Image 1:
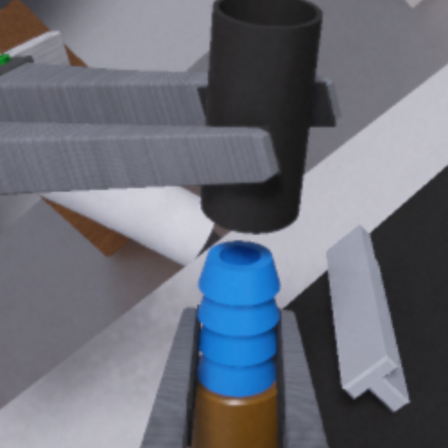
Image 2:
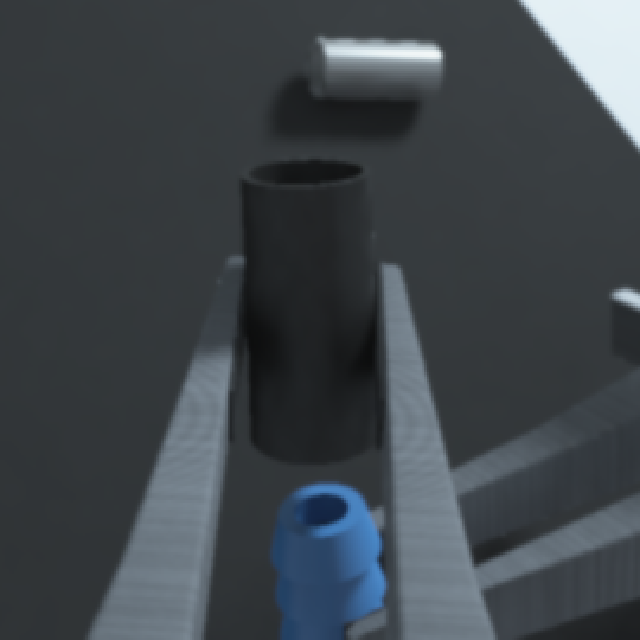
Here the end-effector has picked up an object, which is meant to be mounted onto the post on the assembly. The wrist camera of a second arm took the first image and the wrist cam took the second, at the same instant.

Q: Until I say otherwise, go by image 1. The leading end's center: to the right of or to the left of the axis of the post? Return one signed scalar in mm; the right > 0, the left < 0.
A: 2

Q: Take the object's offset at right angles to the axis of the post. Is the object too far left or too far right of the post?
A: right

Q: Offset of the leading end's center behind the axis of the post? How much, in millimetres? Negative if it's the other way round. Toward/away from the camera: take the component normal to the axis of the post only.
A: -1

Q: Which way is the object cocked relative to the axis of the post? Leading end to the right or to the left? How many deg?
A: 3 degrees left

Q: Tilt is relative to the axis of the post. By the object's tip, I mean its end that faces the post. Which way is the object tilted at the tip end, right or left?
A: Left

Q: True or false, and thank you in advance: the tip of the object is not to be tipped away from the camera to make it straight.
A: True

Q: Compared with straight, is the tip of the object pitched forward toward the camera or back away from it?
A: The tip is pitched back away from the camera.
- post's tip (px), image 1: [240, 255]
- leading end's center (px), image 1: [249, 207]
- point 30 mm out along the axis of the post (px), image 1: [243, 118]
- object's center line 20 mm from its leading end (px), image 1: [257, 118]
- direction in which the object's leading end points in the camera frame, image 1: [-0.07, 0.89, 0.44]
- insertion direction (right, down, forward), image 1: [-0.02, 0.94, 0.34]
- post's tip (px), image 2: [321, 509]
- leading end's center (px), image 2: [314, 435]
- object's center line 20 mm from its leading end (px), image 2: [310, 311]
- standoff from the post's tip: 11 mm
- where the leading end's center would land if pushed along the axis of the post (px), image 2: [322, 501]
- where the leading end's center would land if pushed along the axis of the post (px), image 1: [248, 258]
